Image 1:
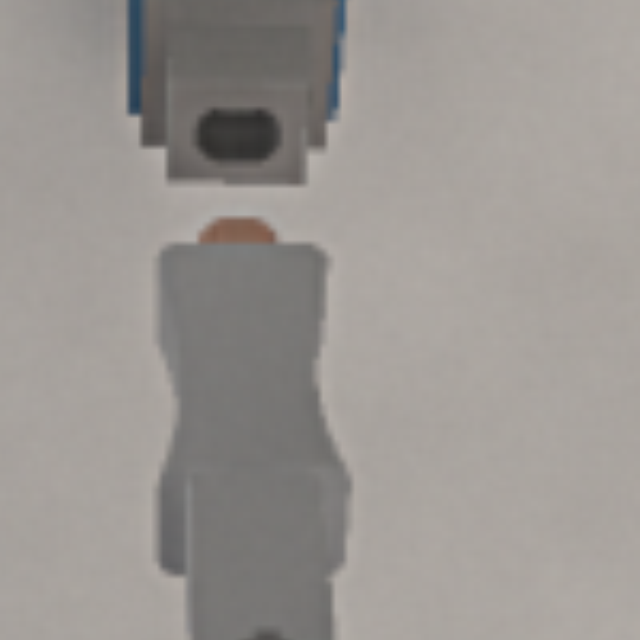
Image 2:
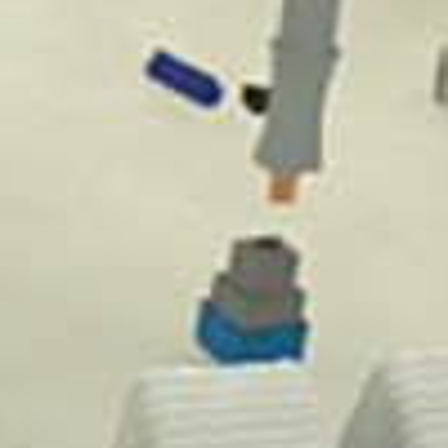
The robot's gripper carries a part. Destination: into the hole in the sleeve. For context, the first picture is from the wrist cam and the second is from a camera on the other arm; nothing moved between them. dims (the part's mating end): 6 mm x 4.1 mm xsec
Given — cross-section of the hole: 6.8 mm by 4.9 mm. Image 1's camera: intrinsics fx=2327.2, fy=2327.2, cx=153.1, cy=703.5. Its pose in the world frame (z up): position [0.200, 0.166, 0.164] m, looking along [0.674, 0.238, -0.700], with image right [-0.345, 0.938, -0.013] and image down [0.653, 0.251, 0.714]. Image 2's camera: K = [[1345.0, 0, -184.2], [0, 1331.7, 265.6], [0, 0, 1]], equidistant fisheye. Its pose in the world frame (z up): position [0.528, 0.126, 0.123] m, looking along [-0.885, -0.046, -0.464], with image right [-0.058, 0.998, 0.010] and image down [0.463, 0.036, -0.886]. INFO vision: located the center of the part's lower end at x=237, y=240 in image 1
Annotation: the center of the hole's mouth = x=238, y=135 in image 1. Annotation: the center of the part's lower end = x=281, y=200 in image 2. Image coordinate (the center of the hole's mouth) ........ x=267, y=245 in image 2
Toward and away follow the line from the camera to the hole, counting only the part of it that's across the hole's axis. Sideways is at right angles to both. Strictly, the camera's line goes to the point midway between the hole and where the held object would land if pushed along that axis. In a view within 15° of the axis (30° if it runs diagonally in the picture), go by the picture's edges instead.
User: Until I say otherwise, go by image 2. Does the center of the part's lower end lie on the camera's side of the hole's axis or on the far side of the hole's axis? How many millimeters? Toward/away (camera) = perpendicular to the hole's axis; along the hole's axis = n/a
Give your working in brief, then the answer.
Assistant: Image 2: tip at x=281, y=200, hole at x=267, y=245
Image 1: tip at x=237, y=240, hole at x=238, y=135
Let g be the gap along the axis, d the offset away from image 2's camera, and s the offset to the right in image 2
s ≈ 1.2 mm
In image 2 it looks 9.3 mm out along the axis: 0.91 g + 0.42 d = 9.3
In image 1 it looks 7.6 mm out along the axis: 0.53 g - 0.64 d + 0.56 s = 7.6
Solving: g = 11.0 mm, d = -1.7 mm
So: 1.7 mm to the camera's side

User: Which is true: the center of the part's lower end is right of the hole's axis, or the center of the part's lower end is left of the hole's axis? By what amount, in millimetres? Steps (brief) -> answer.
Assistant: Tip at x=281, y=200, hole at x=267, y=245
Gap along the axis ≈ 11.0 mm
Pushed straight in, it lands at x=272, y=250
Its miss has a component of 6.0 px right
Scale that way ≈ 4.89 px/mm
Offset = 6.0 / 4.89 = 1.2 mm
So: 1.2 mm right

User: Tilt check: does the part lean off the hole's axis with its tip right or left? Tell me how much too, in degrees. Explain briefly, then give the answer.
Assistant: Tip at x=281, y=200
30 mm back along its center line: x=303, y=56
If it were straight, that would be at x=303, y=57
The difference has a component of 0.1 px left
At about 5.21 px/mm, that's 0.1 / 5.21 = 0.0 mm
Its back end leans asin(0.0 / 30) = 0° that way
So: 0°

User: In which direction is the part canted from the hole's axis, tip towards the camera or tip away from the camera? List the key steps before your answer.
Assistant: If it were straight, the part would be seen about 67° from end-on
It's seen about 69° from end-on
Its back end leans 69 - 67 = 2° away from the camera, so its tip points towards the camera
So: Towards
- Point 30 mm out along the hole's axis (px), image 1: x=243, y=375
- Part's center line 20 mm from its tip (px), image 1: x=246, y=403
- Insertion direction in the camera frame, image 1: [0.01, -0.71, 0.70]
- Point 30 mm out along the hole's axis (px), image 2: x=289, y=107
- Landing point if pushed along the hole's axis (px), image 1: x=236, y=159

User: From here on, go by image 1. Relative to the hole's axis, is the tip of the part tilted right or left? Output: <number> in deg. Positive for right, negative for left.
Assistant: -1
